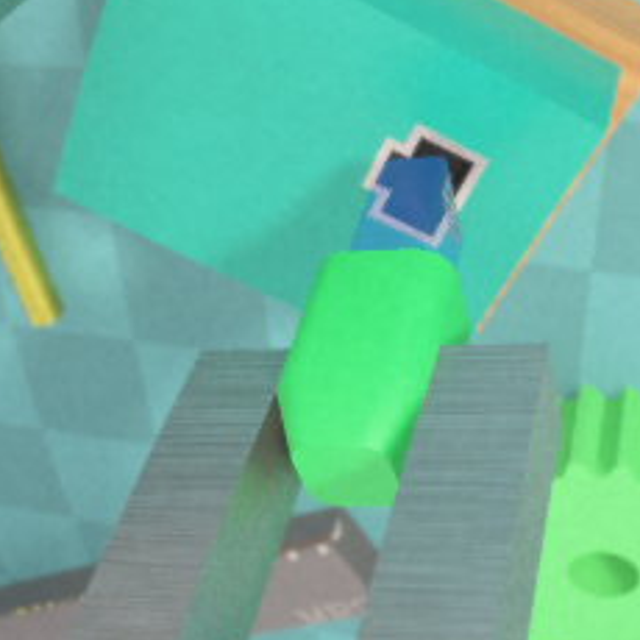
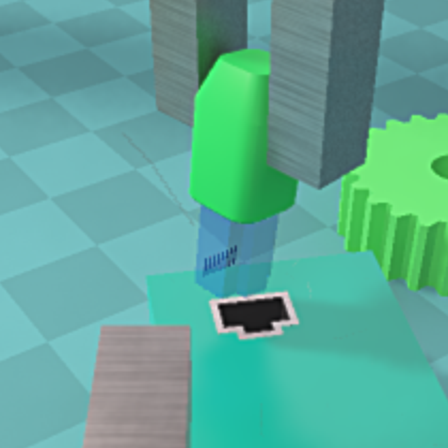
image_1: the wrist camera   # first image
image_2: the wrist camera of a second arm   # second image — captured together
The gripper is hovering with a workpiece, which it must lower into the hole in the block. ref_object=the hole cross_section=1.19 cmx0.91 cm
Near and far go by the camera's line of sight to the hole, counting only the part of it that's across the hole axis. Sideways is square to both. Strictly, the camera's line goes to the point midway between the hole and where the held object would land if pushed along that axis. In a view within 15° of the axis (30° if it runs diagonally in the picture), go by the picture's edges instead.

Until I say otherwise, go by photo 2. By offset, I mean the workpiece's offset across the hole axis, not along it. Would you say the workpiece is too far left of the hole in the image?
Yes
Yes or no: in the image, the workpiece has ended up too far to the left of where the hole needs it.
Yes
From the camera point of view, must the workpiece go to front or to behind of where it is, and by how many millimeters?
To behind, 0.7 mm
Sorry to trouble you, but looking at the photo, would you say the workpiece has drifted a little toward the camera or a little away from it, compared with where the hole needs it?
toward
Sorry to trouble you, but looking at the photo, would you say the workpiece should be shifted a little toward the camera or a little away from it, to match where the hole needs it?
away
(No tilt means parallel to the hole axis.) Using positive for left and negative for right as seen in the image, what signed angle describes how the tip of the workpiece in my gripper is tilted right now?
5.4°
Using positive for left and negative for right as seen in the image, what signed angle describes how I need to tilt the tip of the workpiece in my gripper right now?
-5.4°
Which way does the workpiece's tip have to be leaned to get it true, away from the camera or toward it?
Away
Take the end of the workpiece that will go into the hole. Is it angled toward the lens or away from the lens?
Toward the lens
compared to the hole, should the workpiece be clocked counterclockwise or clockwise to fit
clockwise
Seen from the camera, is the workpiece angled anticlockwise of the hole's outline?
Yes
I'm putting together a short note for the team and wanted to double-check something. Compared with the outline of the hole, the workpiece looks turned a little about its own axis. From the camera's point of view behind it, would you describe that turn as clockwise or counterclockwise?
Counterclockwise
